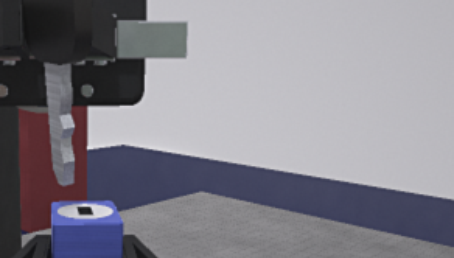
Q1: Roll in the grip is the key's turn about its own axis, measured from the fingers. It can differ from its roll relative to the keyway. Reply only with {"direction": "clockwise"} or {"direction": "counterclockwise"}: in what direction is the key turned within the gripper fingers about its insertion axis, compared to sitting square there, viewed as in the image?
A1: {"direction": "counterclockwise"}
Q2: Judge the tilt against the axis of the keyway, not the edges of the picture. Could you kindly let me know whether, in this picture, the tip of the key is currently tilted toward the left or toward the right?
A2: The tip is tilted toward the right.
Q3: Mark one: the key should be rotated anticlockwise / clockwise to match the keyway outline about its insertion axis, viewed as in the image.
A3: clockwise
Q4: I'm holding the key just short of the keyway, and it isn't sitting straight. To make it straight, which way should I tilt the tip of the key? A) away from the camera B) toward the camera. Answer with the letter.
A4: B
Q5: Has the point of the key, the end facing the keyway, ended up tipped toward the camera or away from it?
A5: Away from it
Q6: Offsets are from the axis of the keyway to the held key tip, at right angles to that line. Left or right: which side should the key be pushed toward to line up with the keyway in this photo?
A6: right
